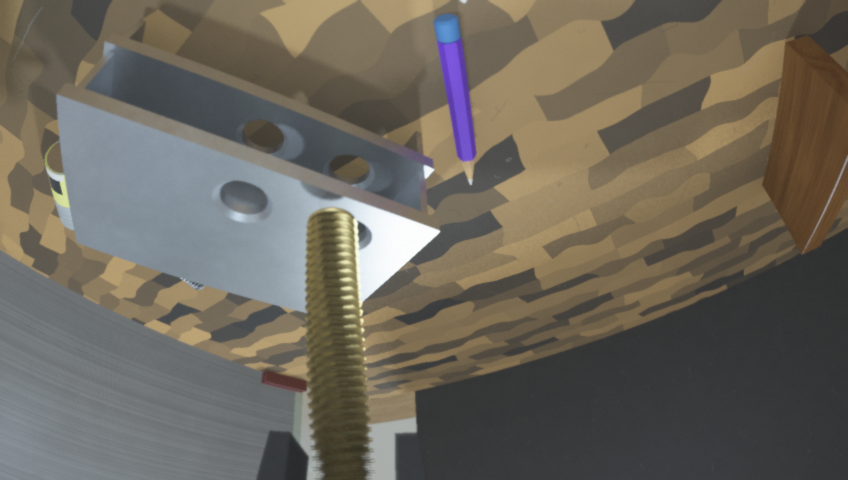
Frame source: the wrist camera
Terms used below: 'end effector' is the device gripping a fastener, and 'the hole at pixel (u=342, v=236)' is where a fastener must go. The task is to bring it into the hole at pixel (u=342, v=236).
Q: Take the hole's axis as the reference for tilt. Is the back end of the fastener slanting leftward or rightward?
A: It slants rightward.

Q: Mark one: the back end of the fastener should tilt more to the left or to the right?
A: left

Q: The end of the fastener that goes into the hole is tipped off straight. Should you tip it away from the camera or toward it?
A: away

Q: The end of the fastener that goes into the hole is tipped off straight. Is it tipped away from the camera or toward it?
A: toward

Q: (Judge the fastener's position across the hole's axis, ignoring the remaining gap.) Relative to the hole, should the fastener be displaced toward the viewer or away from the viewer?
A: Away from the viewer

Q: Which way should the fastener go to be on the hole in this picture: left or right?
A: right
